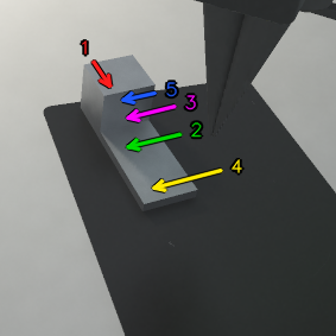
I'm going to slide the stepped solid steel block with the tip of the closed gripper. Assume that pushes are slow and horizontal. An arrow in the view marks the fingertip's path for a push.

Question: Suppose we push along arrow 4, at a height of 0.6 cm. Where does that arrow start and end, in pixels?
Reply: From (220, 170) to (154, 187)

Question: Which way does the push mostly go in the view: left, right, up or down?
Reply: left

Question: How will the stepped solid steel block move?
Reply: It slides, and turns clockwise by about 20° (seen from above).
